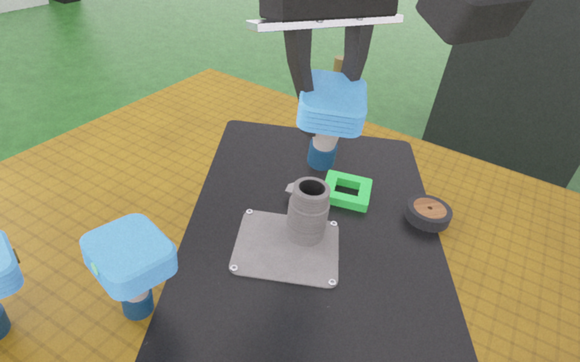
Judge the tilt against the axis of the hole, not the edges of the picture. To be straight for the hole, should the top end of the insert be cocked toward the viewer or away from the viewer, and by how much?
Away from the viewer, 9°

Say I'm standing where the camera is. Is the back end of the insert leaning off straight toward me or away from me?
Toward

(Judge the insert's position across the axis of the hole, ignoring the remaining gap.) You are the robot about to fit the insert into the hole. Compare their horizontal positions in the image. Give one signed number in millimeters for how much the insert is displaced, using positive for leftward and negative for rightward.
-3.5 mm

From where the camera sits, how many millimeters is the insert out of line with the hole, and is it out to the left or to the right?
3.5 mm, to the right

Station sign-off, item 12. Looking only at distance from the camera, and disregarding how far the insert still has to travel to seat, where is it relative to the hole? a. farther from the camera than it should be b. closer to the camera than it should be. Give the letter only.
b

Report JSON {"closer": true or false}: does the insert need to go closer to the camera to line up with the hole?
{"closer": false}
